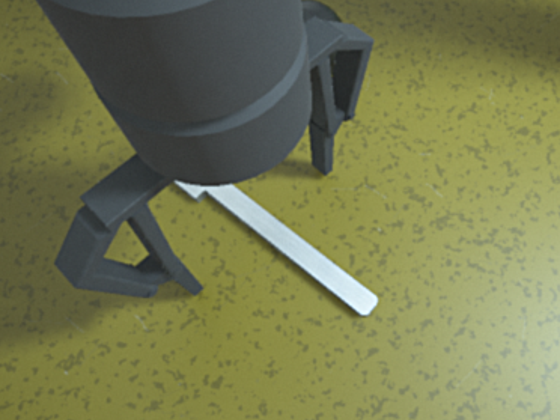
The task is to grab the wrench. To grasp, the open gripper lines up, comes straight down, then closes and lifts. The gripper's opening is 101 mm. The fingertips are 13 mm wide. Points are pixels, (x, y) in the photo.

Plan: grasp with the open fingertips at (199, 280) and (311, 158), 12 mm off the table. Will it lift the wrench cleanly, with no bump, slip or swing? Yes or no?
No
